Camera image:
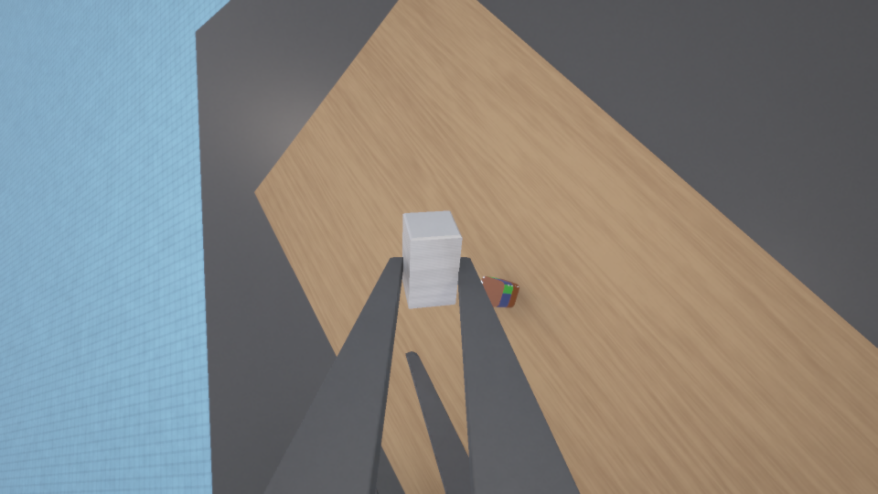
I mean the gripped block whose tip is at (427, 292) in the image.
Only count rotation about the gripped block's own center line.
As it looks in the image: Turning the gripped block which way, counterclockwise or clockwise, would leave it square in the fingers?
Clockwise
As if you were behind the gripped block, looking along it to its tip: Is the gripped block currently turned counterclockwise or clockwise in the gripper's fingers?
Counterclockwise
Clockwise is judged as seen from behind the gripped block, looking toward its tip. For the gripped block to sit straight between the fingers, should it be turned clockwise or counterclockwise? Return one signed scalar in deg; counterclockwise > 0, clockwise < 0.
-12
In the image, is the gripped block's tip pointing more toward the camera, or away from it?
Away
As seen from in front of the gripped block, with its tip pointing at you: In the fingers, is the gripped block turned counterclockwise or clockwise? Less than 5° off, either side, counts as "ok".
Clockwise
